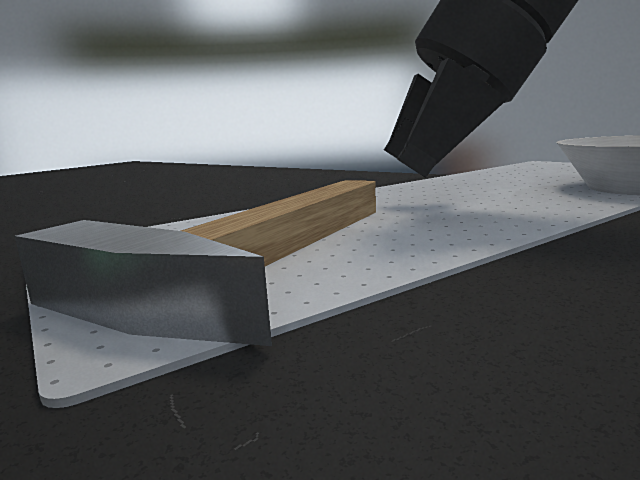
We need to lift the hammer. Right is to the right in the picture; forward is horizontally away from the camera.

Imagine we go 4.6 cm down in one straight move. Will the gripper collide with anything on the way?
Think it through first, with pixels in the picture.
Path of the gripper's tip: (401, 162) to (402, 226)
Height above the table: 3.6 cm to -0.9 cm
After 3.1 cm, a finger hits the table at (423, 225).
Answer: Yes.
